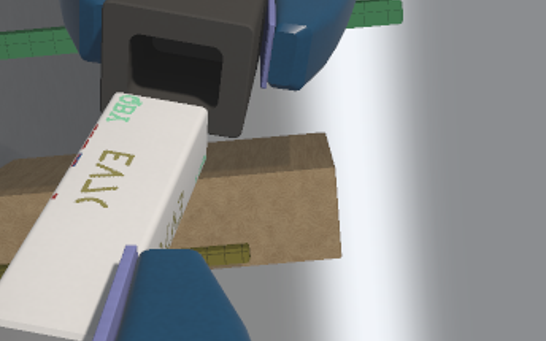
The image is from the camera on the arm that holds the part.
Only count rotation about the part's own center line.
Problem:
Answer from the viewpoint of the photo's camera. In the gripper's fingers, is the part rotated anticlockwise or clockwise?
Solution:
clockwise
